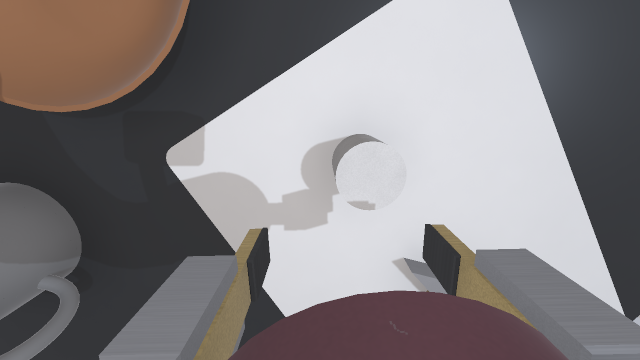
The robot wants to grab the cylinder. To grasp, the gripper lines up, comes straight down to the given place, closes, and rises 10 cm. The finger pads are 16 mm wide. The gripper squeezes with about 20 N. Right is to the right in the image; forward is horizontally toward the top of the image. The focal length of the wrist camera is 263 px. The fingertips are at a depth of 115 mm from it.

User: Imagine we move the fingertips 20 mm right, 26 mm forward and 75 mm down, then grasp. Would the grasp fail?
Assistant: No.

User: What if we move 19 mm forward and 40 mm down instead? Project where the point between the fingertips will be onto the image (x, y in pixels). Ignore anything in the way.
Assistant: (340, 177)

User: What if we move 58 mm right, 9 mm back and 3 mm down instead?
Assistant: (472, 258)

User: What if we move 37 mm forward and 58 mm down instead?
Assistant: (338, 140)

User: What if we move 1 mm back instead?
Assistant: (346, 245)

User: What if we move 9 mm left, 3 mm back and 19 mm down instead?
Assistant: (325, 230)

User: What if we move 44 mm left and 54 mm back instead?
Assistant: (254, 342)

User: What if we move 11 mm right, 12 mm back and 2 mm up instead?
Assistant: (371, 269)
